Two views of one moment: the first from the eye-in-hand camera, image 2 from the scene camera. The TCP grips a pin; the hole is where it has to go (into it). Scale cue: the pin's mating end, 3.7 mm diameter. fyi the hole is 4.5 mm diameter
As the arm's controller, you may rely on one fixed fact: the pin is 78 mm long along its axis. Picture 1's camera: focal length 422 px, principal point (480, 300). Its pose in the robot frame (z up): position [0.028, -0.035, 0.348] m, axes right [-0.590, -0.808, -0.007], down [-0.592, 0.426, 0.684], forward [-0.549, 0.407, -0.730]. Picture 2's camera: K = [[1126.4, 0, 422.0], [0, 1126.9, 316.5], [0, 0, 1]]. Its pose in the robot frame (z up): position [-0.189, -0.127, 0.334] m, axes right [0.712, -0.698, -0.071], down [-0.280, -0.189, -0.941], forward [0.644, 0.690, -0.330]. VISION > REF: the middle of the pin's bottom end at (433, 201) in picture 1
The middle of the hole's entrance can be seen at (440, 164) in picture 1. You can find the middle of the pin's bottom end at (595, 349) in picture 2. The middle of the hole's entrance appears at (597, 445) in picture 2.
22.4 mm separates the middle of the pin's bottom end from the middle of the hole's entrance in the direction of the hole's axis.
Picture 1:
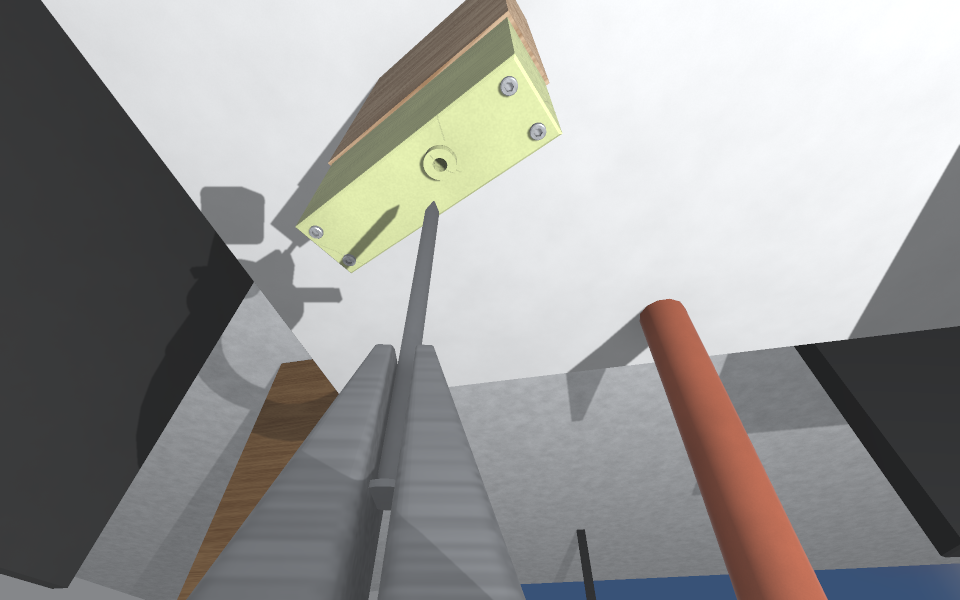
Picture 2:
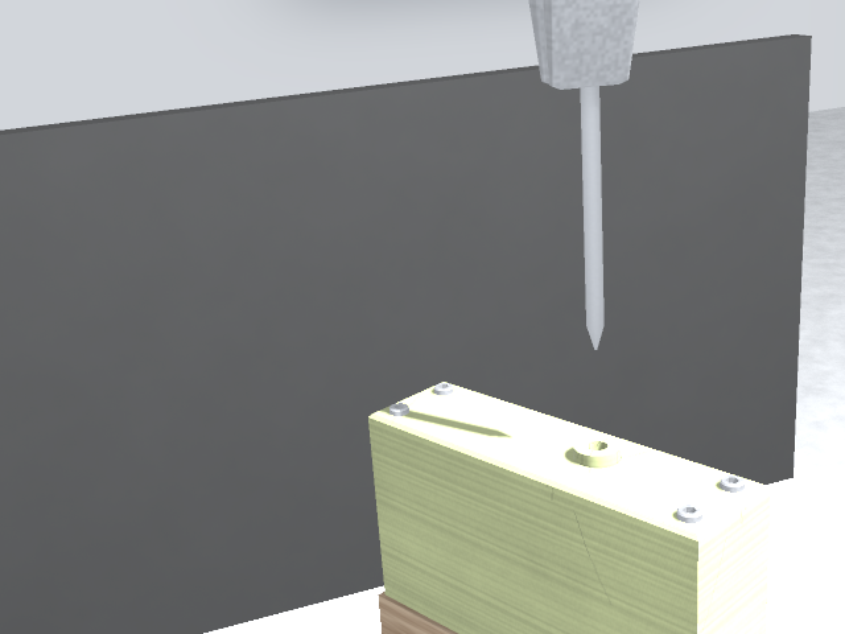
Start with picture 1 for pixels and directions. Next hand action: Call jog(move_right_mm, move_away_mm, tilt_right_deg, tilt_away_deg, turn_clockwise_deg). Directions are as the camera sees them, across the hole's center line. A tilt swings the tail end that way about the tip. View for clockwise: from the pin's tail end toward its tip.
jog(0.0, 0.1, 0, 0, 0)

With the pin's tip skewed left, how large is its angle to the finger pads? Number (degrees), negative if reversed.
0
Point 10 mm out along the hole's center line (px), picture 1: (437, 180)
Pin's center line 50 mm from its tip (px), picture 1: (412, 341)
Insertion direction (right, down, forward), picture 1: [0.01, -0.68, 0.73]
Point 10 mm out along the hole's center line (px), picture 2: (596, 403)
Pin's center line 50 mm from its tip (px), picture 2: (590, 112)
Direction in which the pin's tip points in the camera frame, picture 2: [0.07, 0.94, 0.34]
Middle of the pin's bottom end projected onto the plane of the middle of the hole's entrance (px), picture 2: (597, 445)
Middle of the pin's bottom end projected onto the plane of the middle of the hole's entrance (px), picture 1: (440, 164)
